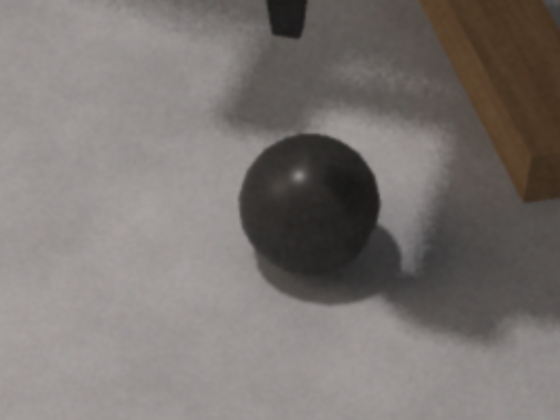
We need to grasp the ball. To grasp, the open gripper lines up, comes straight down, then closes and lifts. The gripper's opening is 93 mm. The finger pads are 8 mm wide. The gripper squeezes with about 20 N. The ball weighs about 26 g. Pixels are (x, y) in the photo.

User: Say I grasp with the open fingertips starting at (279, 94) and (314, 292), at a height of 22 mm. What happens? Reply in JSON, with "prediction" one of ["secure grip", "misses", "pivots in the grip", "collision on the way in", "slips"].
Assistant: {"prediction": "secure grip"}
